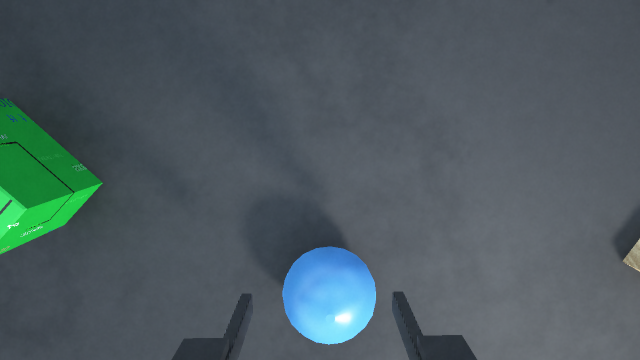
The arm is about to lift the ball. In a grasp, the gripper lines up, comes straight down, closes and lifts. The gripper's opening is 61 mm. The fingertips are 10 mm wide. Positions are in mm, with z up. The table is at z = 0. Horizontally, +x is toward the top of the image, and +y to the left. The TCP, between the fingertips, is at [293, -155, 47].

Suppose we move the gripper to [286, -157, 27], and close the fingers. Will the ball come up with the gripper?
Yes

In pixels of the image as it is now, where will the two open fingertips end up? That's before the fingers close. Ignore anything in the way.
[265, 296] and [389, 294]

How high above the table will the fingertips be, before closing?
27 mm
